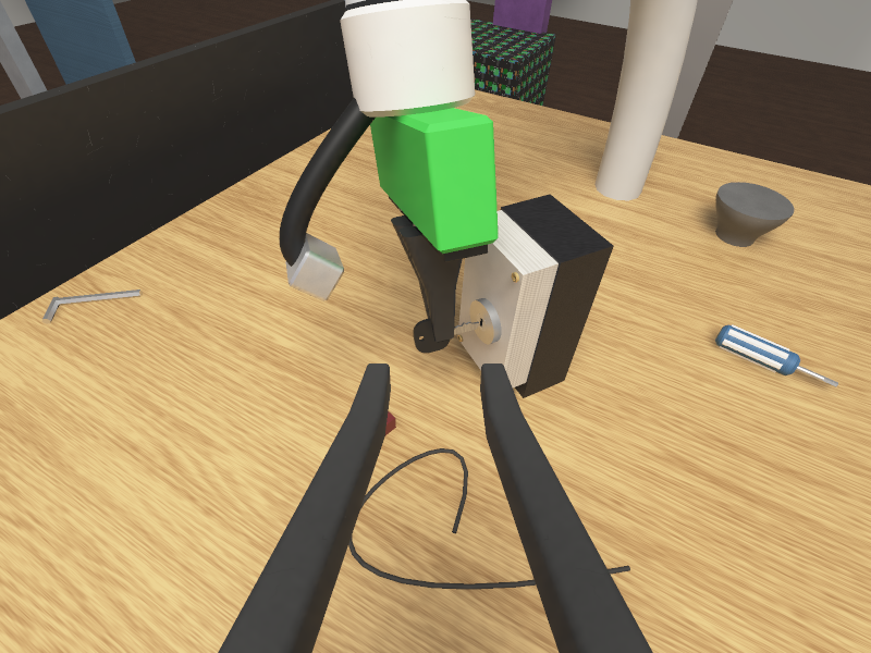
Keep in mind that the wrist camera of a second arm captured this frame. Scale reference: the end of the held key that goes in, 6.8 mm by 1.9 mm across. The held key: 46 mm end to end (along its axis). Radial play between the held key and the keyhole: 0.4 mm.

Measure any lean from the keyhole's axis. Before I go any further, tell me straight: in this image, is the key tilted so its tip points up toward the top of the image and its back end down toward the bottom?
No
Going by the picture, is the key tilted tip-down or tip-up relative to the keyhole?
tip-down
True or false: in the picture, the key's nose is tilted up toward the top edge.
False
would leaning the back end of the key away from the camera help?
no
